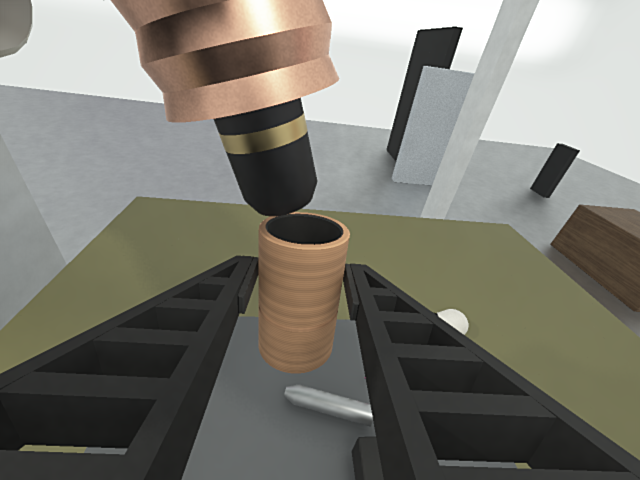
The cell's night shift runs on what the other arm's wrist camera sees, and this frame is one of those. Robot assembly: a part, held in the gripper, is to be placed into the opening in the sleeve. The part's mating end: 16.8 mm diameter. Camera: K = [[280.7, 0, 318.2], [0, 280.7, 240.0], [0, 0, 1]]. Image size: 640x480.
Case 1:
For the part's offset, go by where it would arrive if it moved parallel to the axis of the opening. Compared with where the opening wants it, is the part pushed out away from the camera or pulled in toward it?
Pulled in
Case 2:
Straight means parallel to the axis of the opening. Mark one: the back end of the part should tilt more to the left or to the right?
right
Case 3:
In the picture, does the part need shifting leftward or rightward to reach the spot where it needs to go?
It needs shifting rightward.
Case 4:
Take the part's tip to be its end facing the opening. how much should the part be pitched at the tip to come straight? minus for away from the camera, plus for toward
+10°
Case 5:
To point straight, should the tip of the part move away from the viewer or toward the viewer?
toward
